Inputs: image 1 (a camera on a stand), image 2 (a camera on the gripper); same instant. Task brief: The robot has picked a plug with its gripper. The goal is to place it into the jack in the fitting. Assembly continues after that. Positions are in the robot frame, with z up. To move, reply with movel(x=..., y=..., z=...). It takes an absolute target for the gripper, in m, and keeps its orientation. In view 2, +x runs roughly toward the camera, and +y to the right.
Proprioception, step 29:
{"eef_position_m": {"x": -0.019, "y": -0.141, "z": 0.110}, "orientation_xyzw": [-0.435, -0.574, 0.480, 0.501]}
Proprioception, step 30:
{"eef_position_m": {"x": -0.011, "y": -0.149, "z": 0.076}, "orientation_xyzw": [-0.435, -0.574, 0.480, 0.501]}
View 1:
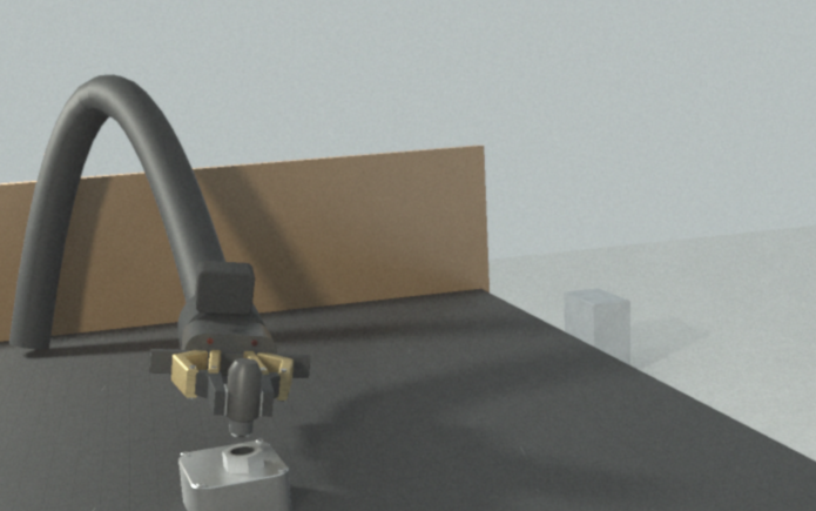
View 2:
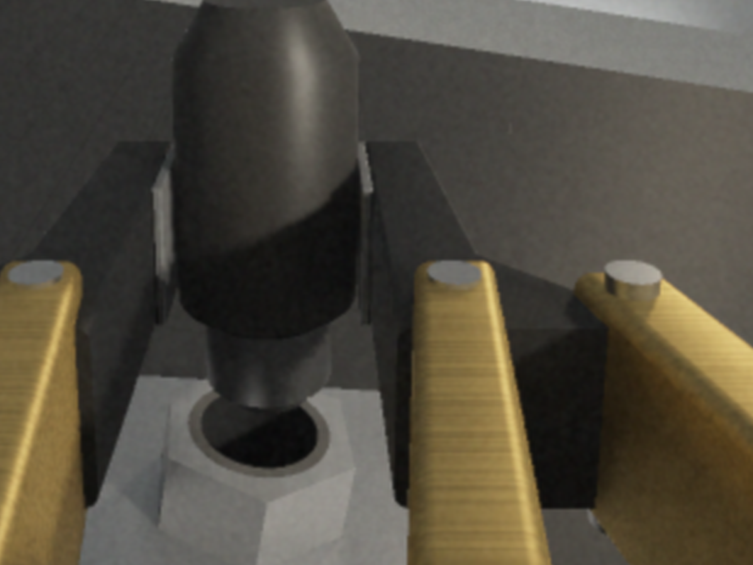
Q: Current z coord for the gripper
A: 0.076 m
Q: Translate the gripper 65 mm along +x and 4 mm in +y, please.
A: movel(x=0.054, y=-0.145, z=0.076)
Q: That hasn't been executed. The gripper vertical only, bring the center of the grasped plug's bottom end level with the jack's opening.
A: movel(x=-0.011, y=-0.149, z=0.066)
